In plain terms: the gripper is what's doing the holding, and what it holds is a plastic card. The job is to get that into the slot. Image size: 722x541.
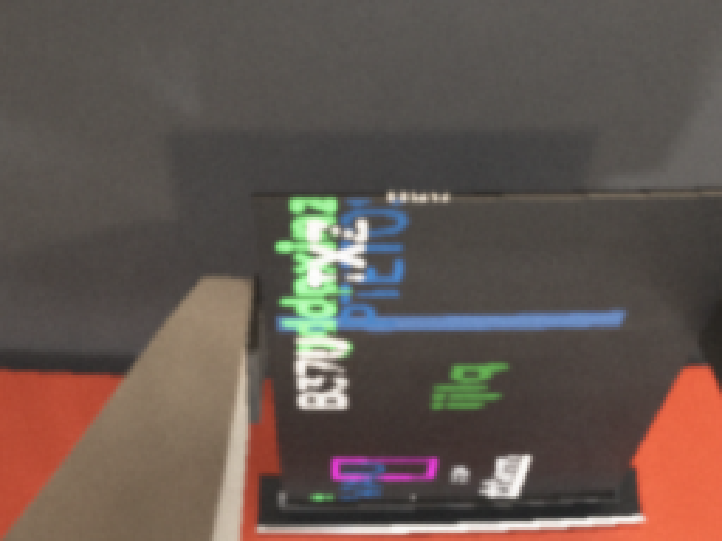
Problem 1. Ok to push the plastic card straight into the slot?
Yes. It's lined up and straight, so guide it straight in.
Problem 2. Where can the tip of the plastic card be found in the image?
[451, 495]
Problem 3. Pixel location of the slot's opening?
[451, 499]
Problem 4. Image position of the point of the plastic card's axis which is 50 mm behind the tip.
[484, 356]
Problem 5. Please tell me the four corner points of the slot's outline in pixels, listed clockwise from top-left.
[289, 497], [609, 489], [610, 496], [289, 505]
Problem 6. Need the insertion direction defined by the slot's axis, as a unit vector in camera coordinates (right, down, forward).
[0.00, 0.67, 0.74]
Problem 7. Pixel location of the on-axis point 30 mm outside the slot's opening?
[468, 429]
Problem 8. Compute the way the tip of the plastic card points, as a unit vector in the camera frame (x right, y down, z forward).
[0.00, 0.68, 0.73]
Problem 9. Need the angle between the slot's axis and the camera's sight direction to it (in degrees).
20°
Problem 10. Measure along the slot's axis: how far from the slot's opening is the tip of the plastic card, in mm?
2 mm
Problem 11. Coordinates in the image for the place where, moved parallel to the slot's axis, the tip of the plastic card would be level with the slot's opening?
[450, 499]
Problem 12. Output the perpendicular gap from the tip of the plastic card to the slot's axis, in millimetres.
0 mm
